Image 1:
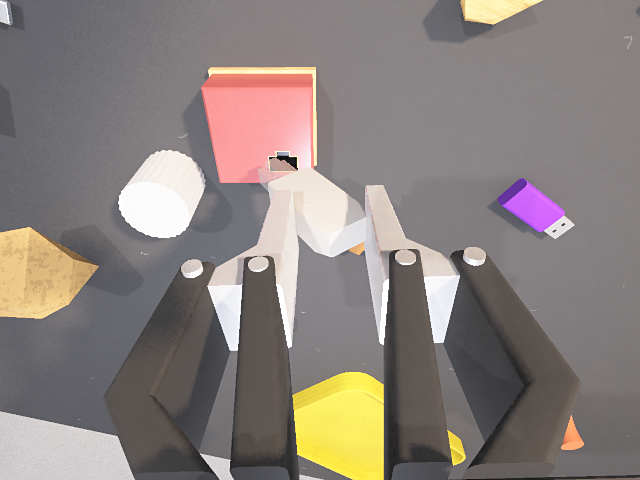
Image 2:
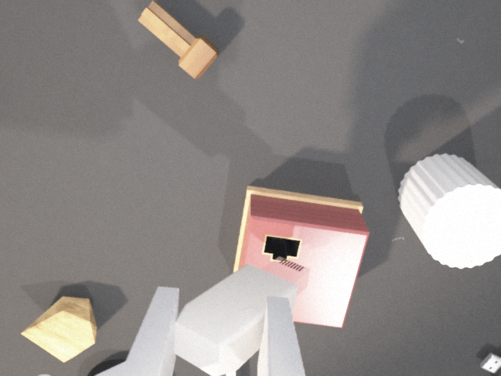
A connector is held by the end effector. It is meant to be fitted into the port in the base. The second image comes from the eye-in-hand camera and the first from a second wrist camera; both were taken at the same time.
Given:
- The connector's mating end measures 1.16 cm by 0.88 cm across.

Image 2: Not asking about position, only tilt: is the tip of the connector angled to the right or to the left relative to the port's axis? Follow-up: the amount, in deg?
Right, 32°

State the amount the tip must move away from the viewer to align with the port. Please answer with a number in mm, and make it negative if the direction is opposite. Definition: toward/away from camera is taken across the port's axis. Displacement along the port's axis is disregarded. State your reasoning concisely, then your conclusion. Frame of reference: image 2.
Image 2: tip at x=293, y=271, port at x=281, y=246
Image 1: tip at x=271, y=171, port at x=283, y=164
Let g be the gap along the axis, d the offset away from image 2's camera, and s the offset to the right in image 2
s ≈ 2.8 mm
In image 2 it looks 8.3 mm out along the axis: 0.5 g + 0.87 d - 0.01 s = 8.3
In image 1 it looks 3.7 mm out along the axis: 0.47 g - 0.78 d + 0.42 s = 3.7
Solving: g = 10.9 mm, d = 3.3 mm
Final answer: -3.3

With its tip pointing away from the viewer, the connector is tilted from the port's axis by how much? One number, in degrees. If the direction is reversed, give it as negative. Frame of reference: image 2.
10
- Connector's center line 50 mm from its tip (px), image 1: x=348, y=236
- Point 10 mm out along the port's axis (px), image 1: x=281, y=175
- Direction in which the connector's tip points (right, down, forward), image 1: [-0.56, -0.52, 0.65]
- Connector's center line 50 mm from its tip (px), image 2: x=195, y=348
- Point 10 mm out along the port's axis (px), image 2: x=283, y=261
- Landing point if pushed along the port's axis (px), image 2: x=291, y=254
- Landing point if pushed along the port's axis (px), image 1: x=274, y=158

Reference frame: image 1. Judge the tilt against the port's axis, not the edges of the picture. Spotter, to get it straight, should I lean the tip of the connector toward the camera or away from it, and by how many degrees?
Toward the camera, 9°

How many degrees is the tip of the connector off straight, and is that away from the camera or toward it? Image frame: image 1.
9°, away from the camera
